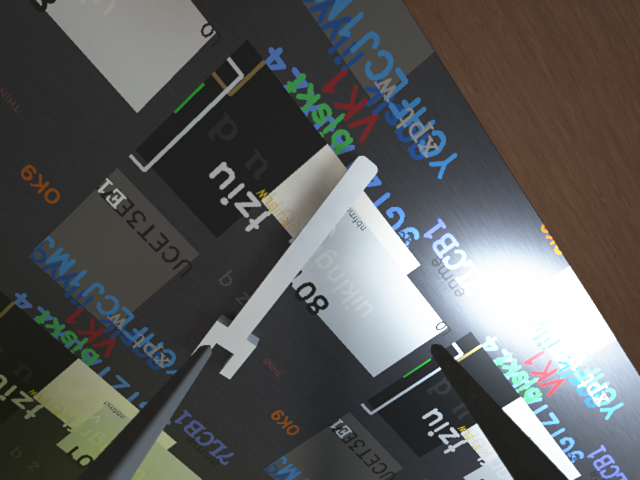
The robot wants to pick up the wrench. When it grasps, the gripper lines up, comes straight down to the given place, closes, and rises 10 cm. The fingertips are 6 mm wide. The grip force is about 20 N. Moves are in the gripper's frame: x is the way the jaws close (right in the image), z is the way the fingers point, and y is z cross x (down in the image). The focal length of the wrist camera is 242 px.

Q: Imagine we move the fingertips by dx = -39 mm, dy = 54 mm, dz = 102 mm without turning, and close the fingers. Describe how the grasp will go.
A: A finger hits the wrench on the way in.
